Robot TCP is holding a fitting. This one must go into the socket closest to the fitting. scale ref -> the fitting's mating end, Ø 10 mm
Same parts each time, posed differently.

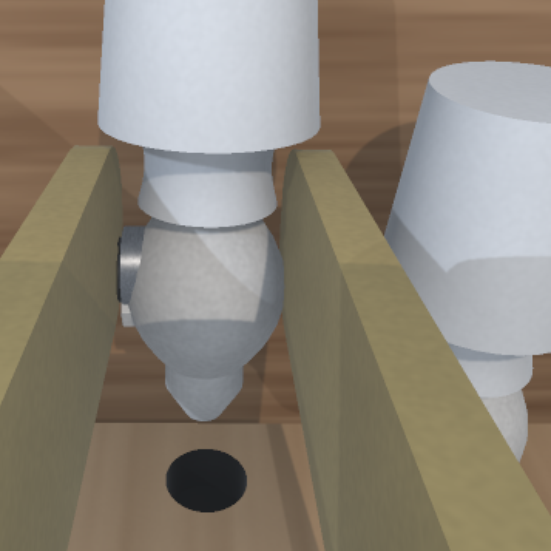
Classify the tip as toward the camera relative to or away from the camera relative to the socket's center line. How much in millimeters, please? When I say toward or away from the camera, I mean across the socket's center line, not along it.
2.1 mm away
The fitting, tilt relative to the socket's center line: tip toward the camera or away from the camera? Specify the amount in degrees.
6° toward
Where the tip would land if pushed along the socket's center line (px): (201, 467)

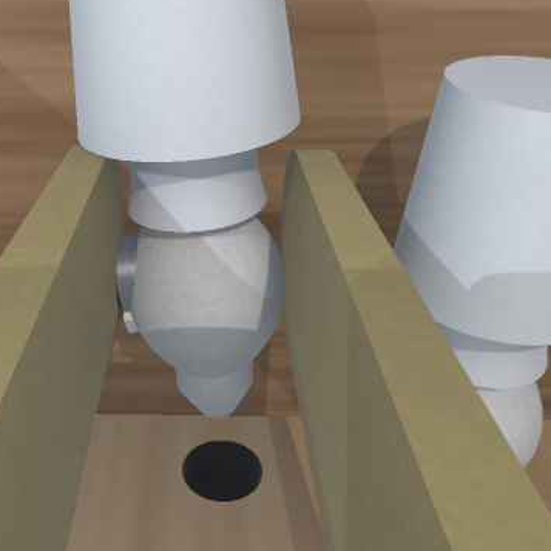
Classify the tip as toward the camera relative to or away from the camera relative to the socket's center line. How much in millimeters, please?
1.3 mm away
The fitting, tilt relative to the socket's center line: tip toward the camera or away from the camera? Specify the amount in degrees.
4° toward
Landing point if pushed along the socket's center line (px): (216, 462)

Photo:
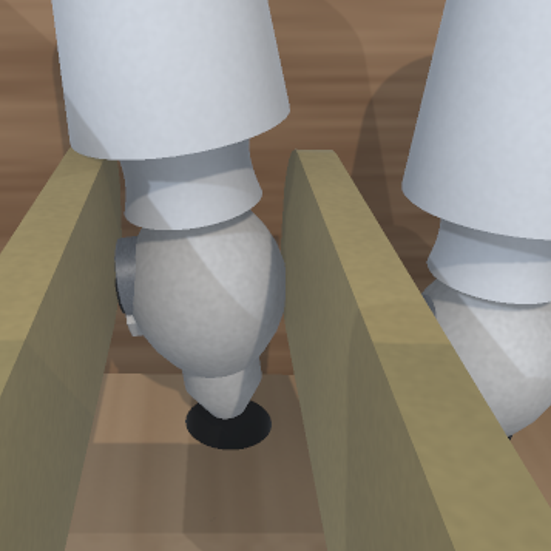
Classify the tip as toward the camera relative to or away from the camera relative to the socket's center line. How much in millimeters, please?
2.3 mm away
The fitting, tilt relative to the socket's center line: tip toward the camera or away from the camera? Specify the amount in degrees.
1° away
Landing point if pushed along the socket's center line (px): (227, 410)
